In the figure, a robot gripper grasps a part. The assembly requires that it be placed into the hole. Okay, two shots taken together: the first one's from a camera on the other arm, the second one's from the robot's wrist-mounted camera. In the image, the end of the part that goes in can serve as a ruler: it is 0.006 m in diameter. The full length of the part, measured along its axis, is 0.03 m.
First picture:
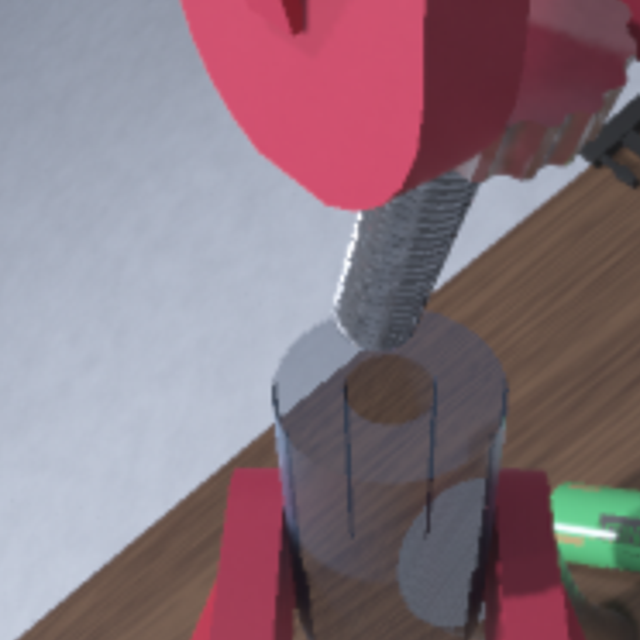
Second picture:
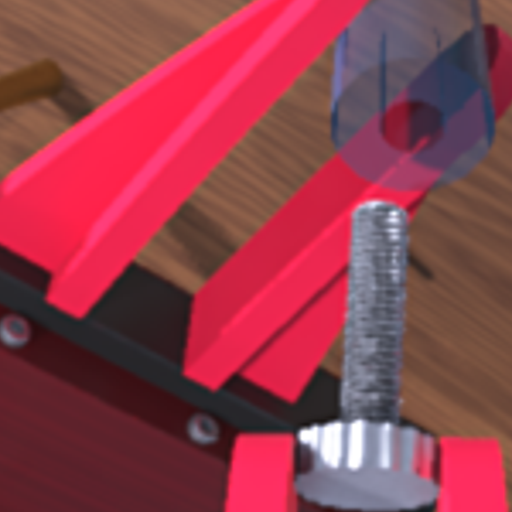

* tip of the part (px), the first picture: (375, 314)
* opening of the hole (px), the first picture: (390, 388)
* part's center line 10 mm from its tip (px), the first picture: (404, 235)
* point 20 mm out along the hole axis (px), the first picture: (391, 186)
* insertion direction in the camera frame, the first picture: [0.00, 0.63, 0.77]
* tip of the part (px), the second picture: (380, 215)
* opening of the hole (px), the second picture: (413, 127)
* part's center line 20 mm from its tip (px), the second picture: (371, 390)
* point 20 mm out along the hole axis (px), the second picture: (416, 243)
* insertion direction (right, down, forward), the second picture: [0.01, -0.76, 0.65]
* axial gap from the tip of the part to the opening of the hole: 1.24 cm
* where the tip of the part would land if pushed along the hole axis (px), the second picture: (380, 145)
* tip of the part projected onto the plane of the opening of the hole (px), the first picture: (376, 431)
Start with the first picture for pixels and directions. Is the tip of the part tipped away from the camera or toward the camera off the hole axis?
away
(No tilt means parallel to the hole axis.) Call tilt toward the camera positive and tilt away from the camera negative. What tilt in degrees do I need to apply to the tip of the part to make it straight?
+17°
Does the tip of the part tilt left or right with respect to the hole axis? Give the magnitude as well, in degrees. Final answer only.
left, 11 deg
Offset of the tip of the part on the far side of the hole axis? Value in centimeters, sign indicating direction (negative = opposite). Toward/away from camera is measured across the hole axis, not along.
-0.43
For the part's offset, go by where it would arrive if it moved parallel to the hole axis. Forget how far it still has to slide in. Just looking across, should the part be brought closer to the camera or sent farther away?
farther away
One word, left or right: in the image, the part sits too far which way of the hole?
left
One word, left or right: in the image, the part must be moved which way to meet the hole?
right
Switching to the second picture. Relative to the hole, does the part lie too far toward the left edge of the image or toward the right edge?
It lies too far toward the left edge.
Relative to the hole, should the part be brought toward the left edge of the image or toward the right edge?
It should be brought toward the right edge.
